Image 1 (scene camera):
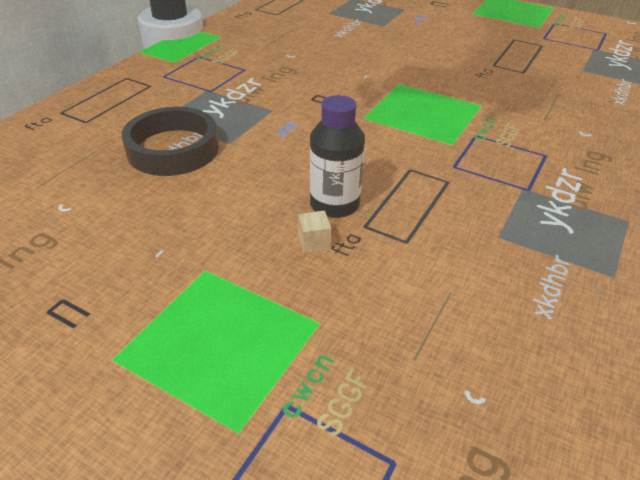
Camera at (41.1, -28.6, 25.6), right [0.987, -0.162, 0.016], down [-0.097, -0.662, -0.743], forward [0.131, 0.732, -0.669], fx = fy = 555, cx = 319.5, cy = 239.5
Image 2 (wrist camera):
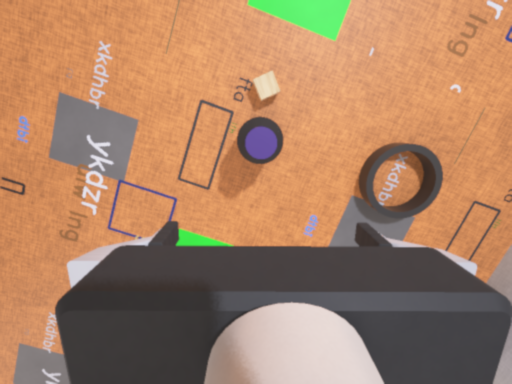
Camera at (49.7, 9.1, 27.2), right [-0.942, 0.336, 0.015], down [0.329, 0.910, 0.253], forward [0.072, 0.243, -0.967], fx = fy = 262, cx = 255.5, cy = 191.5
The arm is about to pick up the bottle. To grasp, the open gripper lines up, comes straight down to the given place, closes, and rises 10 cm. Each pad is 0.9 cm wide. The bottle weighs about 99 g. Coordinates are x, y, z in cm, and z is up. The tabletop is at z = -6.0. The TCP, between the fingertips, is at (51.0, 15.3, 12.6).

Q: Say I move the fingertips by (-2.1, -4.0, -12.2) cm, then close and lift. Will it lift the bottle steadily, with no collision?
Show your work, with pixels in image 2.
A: Open fingertips: (214, 141) and (320, 142)
Their height above the table: 6.4 cm
Way in: clear.
The fingers overlap it by 3.6 cm from their tips.
Width at the pads: 4.6 cm
Once gripped, the pads press on it head-on.
Weight: about 99 g
Center of mass: (259, 139), 0.1 cm horizontally from the middle of where it's gripped
The pads can hold that.
Answer: Yes.
